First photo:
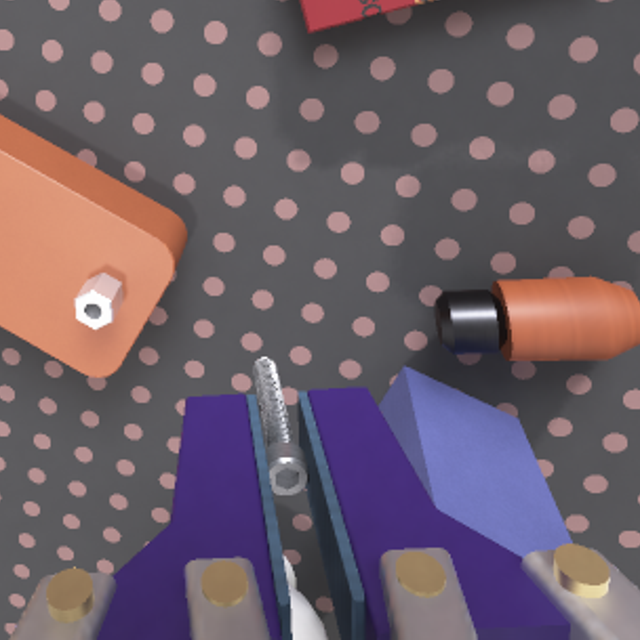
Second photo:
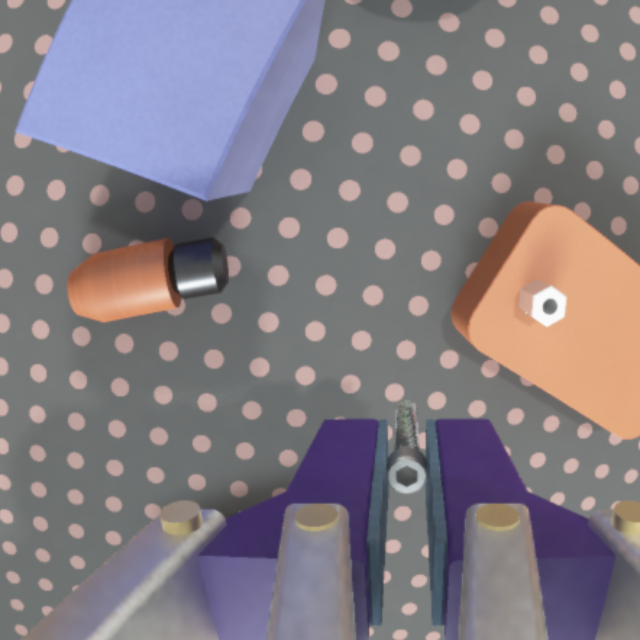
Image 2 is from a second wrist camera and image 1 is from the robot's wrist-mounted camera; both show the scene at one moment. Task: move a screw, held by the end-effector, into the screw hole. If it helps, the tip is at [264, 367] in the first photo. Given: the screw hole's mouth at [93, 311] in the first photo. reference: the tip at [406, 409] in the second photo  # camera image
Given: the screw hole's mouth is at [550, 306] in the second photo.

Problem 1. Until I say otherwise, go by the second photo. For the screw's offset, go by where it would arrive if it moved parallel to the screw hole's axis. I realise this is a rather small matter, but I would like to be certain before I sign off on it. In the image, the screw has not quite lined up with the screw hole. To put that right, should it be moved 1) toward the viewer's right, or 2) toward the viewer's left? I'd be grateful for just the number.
1
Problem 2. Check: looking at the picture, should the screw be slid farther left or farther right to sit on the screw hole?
Farther right
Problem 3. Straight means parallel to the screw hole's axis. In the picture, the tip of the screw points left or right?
right
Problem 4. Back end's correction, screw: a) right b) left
a
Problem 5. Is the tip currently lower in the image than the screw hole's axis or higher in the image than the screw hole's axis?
Lower
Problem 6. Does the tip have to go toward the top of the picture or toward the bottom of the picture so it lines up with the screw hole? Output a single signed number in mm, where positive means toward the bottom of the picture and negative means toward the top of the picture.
-11
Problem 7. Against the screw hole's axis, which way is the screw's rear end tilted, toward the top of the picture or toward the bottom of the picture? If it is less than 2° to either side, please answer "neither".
neither
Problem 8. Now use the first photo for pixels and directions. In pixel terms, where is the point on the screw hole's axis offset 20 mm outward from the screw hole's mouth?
[64, 360]
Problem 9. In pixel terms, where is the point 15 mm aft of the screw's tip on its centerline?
[276, 426]
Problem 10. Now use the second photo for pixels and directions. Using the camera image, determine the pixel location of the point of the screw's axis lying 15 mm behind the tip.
[406, 445]
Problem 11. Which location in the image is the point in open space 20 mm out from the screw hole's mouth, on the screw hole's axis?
[586, 326]
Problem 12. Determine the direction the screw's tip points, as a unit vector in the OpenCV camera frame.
[0.00, -0.42, 0.91]
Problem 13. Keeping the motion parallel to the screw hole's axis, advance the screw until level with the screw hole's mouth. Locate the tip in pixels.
[380, 355]
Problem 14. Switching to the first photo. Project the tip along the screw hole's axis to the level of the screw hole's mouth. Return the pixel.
[274, 273]
